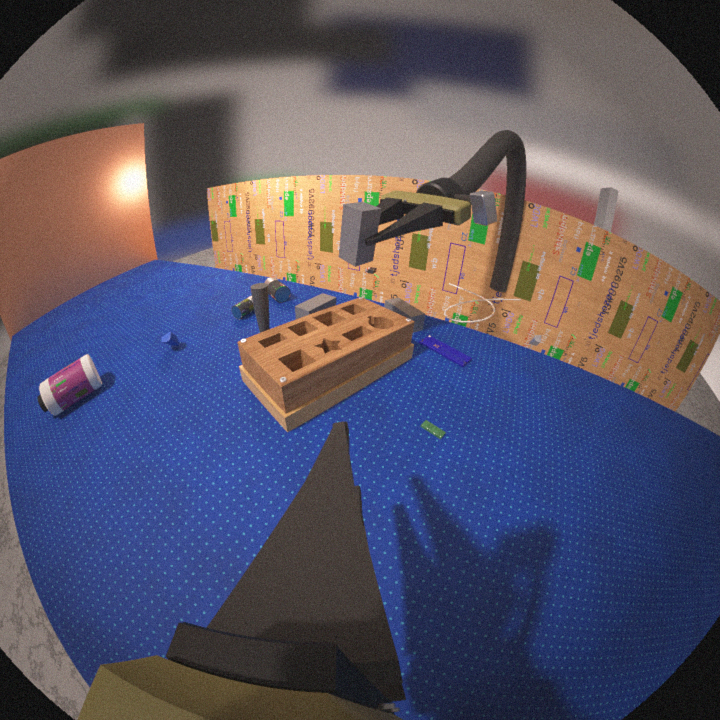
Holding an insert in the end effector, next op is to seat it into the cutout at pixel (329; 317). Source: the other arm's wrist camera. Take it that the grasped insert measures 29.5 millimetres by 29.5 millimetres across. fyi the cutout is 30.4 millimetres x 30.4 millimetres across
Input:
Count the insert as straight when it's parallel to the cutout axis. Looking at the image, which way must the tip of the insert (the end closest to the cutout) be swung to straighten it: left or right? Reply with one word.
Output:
right
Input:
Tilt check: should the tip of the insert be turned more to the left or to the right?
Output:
right
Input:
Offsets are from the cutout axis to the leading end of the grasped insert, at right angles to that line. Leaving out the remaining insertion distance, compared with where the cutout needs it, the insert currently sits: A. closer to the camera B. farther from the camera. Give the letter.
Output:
B
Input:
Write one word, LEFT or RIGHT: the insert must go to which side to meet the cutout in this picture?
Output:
LEFT
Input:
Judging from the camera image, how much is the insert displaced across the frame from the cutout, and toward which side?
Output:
29 mm toward the right
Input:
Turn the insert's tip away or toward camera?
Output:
toward
